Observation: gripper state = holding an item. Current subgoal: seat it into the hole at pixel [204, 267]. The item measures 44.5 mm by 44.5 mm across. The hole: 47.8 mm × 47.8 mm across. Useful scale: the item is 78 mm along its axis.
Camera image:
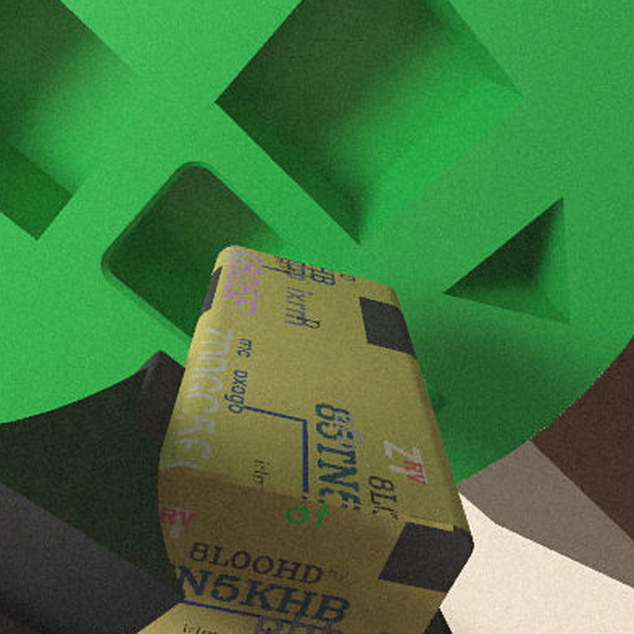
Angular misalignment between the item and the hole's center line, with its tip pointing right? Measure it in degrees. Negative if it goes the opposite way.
0

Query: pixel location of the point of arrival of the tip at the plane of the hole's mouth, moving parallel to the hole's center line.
(291, 271)

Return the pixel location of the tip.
(288, 343)

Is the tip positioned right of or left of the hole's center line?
right

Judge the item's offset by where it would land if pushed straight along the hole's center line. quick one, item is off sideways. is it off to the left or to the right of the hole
to the right

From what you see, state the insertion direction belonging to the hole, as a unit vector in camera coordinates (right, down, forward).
[0.03, -0.51, 0.86]

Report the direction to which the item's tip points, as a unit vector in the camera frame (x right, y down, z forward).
[0.03, -0.51, 0.86]

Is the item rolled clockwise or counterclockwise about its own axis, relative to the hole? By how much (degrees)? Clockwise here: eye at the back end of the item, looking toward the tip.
29 deg counterclockwise

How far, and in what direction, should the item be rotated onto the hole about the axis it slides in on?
29 degrees clockwise

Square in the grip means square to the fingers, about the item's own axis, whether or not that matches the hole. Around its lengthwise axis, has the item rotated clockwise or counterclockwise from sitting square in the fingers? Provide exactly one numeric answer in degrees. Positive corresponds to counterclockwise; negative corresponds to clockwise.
+29
